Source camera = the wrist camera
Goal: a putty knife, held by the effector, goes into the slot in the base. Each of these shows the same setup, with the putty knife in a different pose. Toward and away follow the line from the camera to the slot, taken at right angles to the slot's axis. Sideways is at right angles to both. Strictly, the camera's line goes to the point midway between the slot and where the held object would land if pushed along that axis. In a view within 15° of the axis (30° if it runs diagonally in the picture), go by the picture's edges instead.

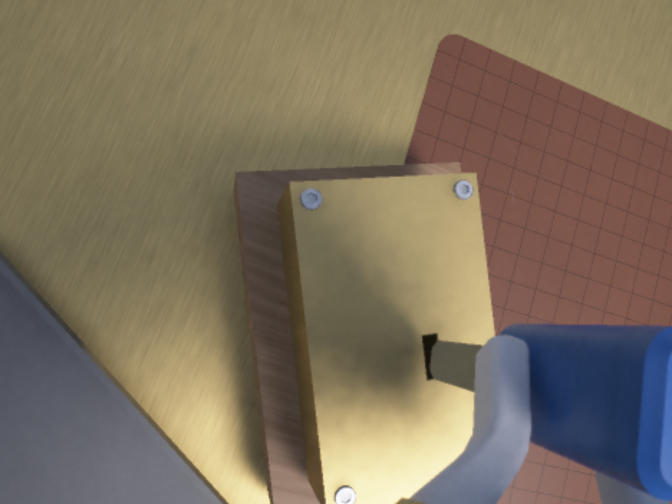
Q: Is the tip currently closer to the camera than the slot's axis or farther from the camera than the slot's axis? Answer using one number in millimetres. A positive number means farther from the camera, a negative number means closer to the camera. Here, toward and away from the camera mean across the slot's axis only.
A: -2.0
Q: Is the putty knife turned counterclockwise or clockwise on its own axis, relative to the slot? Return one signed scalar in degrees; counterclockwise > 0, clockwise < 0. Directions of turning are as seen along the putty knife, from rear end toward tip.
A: -14
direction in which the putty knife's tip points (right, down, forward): [-0.34, 0.06, 0.94]
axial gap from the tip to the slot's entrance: 7.1 mm

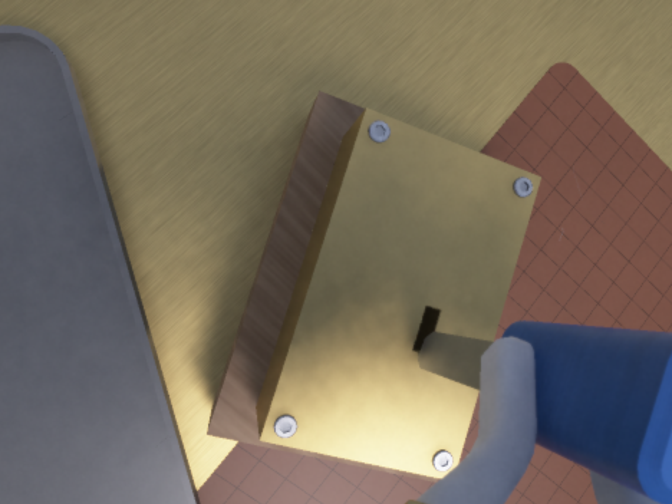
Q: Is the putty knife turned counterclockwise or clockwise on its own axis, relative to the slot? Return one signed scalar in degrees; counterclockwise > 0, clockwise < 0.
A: -5
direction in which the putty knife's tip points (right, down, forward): [-0.37, 0.03, 0.93]
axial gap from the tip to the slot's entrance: 0.3 mm

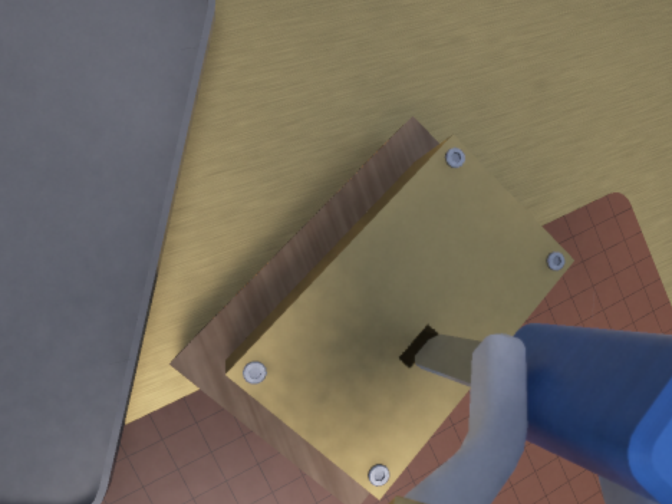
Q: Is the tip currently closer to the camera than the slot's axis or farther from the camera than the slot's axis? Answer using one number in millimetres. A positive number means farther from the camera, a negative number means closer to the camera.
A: -0.2
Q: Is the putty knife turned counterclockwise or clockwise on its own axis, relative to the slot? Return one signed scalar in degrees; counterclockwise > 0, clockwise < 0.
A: 0
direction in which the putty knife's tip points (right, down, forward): [-0.37, 0.03, 0.93]
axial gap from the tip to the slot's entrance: 6.1 mm

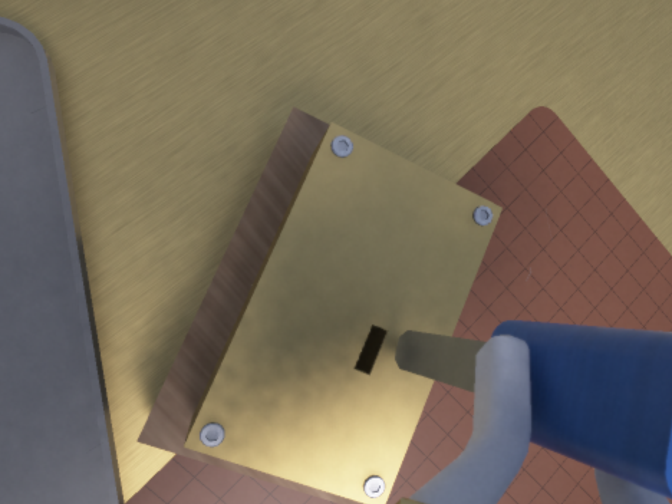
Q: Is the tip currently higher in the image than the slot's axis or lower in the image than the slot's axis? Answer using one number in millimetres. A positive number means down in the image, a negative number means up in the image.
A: -0.4
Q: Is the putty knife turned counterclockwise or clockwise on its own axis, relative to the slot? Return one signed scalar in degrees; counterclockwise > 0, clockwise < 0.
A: 10
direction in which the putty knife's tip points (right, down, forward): [-0.44, 0.02, 0.90]
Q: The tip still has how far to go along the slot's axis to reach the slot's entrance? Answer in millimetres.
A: Can't tell exactly from nearly end-on: probably 0 to 7 mm. A side view would settle it.

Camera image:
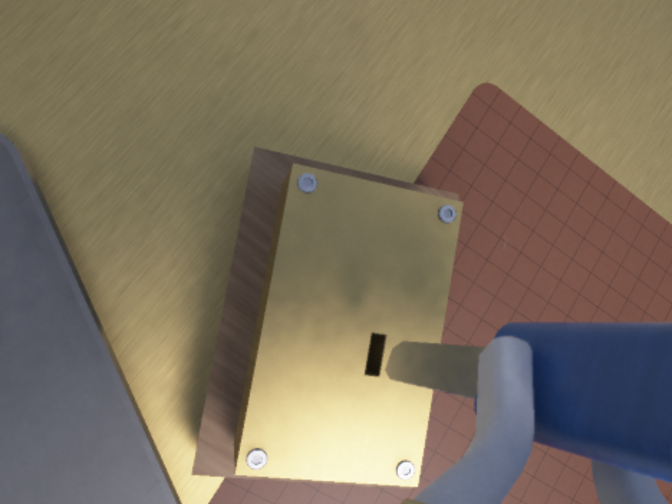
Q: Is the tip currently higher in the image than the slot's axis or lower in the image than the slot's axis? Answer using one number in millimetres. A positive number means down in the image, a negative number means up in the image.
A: -0.9
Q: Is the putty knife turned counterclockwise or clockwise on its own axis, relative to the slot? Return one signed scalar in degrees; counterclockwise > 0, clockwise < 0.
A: -11
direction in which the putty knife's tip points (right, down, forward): [-0.47, 0.06, 0.88]
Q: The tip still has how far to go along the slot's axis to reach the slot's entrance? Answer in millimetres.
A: Can't tell exactly from nearly end-on: probably 8 to 33 mm. A side view would settle it.

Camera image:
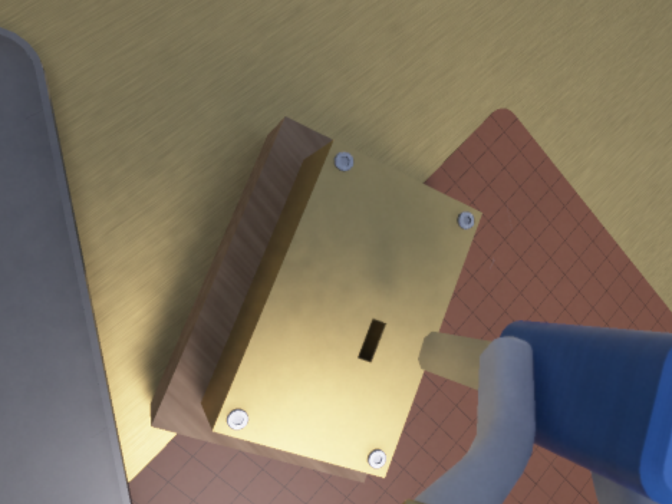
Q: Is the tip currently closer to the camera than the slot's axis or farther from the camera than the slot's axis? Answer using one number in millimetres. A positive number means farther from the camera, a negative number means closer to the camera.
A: 5.5
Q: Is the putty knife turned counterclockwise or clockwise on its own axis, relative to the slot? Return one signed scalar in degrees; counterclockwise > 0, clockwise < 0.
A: 4
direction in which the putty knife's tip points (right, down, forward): [-0.37, 0.03, 0.93]
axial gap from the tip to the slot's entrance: 31.7 mm
